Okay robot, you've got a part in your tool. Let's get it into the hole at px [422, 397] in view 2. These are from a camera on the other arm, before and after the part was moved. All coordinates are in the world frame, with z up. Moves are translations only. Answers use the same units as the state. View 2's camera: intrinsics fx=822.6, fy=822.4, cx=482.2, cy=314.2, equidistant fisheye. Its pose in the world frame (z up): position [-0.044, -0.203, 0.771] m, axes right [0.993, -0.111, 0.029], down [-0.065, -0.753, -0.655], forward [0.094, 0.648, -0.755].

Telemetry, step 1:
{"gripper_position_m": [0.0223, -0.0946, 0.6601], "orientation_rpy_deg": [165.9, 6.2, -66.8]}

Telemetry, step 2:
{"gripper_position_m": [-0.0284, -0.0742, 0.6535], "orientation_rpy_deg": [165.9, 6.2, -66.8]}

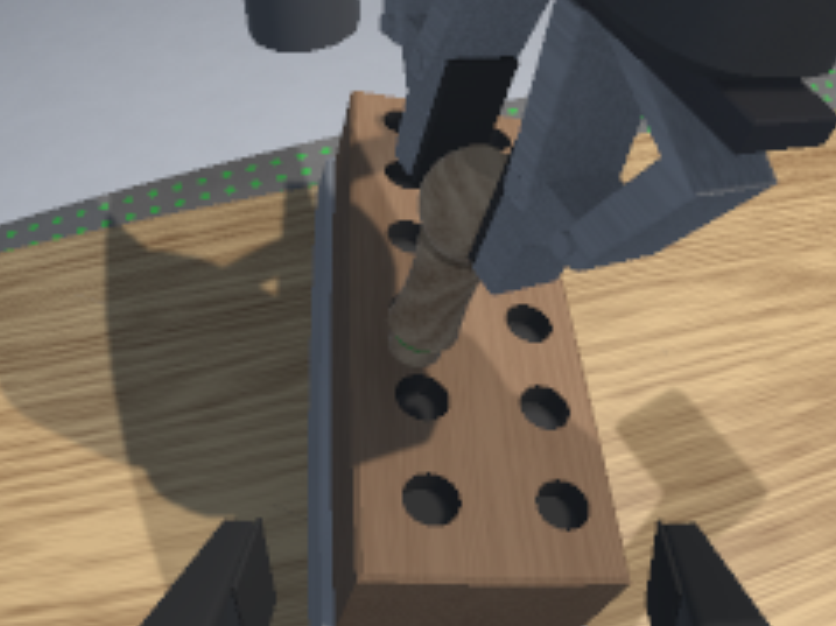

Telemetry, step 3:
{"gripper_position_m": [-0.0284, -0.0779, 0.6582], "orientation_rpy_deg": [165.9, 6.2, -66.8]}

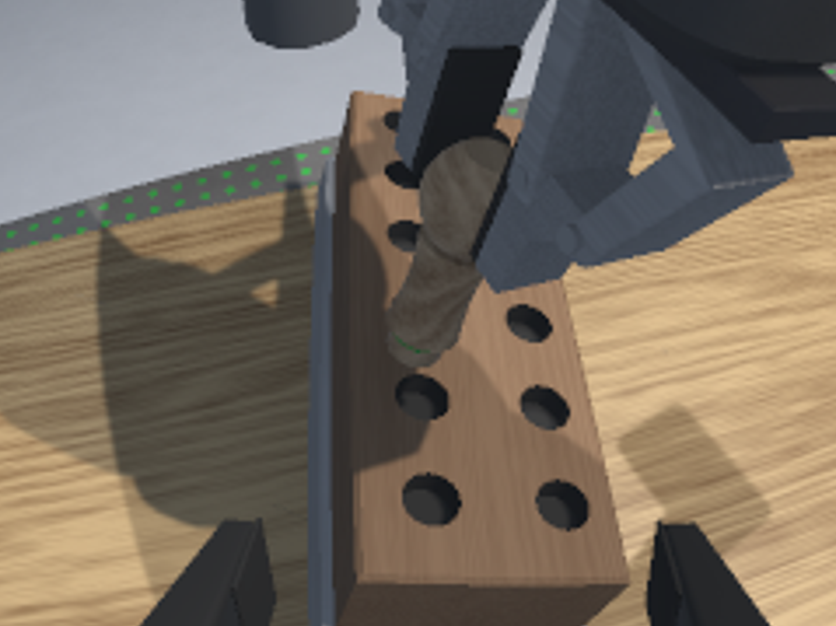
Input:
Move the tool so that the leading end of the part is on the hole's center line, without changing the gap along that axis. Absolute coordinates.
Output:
[-0.0241, -0.0840, 0.6570]

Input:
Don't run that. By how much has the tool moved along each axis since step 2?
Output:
[0.0000, -0.0037, 0.0047]
